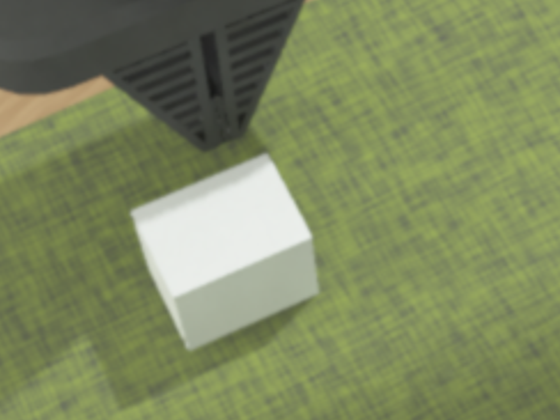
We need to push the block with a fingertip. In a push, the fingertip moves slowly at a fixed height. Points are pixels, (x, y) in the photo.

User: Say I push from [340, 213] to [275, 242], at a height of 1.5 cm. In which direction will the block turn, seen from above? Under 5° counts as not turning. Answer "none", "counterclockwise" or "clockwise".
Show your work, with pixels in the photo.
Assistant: In the photo, it goes mostly left.
The center of mass is at [227, 253]. Projected to the push's height, it's at [229, 260].
The push's line passes through the center of mass.
Pushing left, through the center of mass, slides it with almost no turn.
Answer: none
